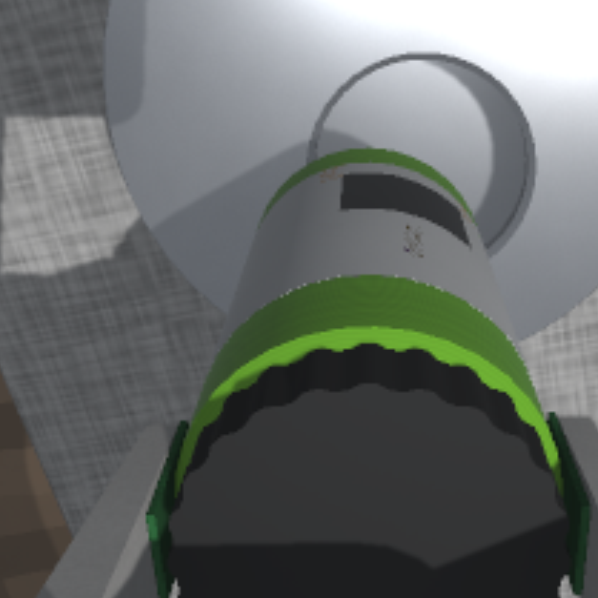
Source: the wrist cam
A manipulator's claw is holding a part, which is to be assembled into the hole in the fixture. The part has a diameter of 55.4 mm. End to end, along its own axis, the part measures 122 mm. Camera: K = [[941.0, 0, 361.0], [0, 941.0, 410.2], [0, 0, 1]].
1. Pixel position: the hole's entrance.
[420, 174]

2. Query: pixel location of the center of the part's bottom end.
[367, 260]

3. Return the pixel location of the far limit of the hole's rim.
[416, 276]

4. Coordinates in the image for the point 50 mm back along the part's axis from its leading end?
[367, 342]

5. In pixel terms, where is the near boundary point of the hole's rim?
[424, 60]

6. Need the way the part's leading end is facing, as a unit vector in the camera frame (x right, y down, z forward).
[0.00, -0.47, 0.88]

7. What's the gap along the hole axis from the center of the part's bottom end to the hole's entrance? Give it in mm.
Can't tell exactly when looking along the axis: probably 25 to 52 mm. A side view would help.

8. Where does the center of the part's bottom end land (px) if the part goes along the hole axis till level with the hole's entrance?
[371, 221]

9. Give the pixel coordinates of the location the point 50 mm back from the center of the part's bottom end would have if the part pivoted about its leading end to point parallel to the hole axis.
[358, 342]

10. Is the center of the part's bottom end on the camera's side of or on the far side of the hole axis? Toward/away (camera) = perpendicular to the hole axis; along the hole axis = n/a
far side

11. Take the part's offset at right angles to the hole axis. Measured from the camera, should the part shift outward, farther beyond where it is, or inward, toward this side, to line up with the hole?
Inward

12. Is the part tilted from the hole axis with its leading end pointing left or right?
left

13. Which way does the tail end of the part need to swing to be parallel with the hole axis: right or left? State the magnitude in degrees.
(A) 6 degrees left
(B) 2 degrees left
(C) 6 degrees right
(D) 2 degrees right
B
